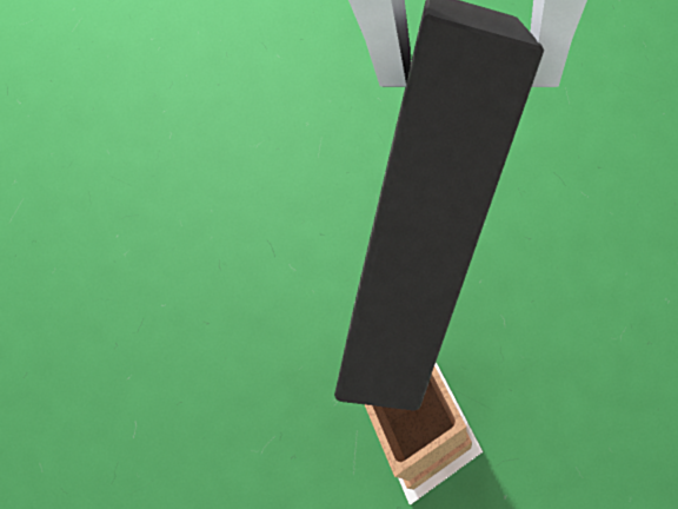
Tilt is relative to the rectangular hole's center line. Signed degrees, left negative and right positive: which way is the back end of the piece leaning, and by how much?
+15°
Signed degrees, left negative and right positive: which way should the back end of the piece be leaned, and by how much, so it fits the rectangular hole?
-15°
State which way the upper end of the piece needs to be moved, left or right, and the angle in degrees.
Left, 15 degrees
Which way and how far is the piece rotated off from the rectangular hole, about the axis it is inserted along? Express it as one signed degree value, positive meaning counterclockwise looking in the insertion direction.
-32°
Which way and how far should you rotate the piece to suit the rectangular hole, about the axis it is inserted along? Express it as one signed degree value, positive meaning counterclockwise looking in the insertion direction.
+32°
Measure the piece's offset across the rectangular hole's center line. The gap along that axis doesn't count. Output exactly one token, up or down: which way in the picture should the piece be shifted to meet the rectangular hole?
down
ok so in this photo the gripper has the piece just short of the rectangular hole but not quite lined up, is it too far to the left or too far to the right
too far to the left
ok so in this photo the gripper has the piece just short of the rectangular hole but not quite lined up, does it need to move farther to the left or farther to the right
farther to the right
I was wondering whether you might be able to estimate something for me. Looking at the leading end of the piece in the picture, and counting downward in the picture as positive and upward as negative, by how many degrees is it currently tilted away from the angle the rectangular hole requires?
+28°
